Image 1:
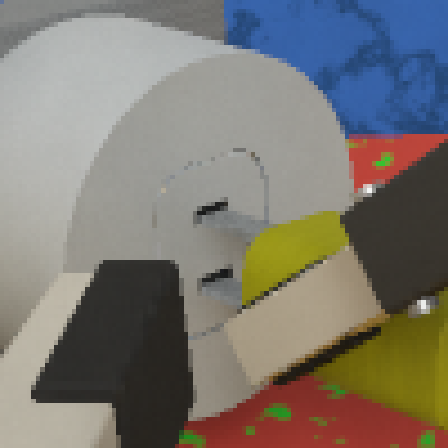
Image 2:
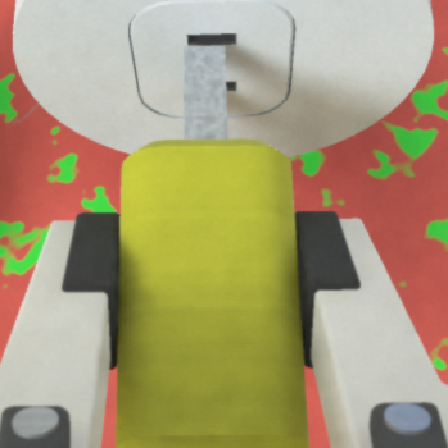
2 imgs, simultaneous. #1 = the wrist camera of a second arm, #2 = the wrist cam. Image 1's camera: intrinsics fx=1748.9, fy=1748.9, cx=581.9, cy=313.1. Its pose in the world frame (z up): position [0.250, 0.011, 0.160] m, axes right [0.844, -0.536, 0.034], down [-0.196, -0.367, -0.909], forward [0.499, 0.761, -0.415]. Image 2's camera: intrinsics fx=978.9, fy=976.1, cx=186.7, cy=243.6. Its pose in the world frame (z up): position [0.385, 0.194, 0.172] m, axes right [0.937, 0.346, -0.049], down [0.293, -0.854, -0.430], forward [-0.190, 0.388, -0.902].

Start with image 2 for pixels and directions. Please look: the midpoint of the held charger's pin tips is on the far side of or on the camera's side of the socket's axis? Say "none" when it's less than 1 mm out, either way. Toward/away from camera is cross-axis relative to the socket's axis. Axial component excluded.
none
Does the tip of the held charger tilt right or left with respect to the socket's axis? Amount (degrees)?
0.5° left
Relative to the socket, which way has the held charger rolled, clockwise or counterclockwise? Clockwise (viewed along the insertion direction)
clockwise
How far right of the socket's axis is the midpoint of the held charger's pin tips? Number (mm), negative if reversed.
-1.5
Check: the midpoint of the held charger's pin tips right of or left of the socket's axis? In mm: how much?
1.5 mm left
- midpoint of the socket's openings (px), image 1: (214, 245)
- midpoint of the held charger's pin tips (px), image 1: (212, 250)
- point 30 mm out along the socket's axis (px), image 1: (338, 292)
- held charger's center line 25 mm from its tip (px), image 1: (317, 288)
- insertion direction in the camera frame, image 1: [-0.80, -0.28, 0.54]
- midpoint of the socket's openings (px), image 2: (212, 63)
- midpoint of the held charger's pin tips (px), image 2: (203, 71)
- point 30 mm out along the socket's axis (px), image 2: (215, 230)
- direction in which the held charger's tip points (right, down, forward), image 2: [-0.01, -0.90, 0.43]
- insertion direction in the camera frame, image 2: [0.00, -0.90, 0.43]
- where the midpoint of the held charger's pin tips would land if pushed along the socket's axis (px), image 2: (203, 64)
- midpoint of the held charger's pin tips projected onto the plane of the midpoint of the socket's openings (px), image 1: (207, 248)
